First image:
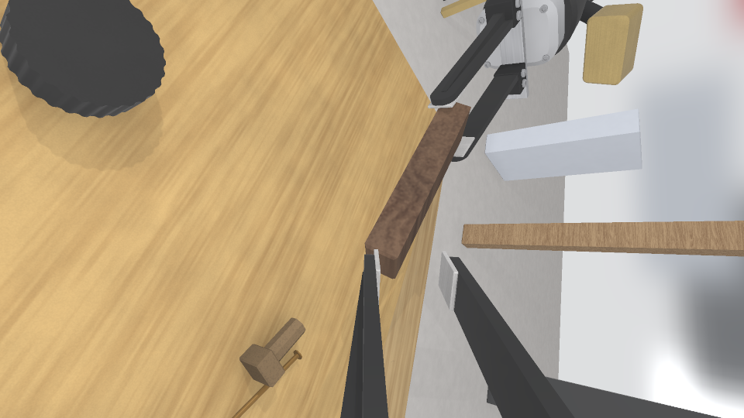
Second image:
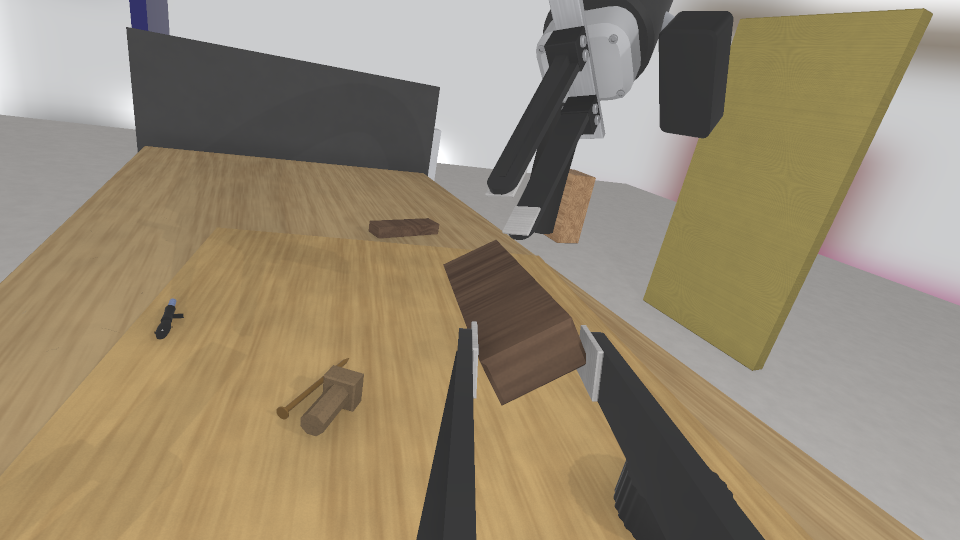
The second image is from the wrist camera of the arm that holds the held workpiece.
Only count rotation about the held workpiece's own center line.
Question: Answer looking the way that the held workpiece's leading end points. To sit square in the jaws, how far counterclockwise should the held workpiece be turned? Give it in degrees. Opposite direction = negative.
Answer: -26
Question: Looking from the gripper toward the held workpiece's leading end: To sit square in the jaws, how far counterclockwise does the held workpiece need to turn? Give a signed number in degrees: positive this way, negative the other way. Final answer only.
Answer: -26
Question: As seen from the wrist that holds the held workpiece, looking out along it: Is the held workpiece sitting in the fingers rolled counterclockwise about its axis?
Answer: yes
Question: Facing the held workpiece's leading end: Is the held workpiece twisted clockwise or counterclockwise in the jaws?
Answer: clockwise
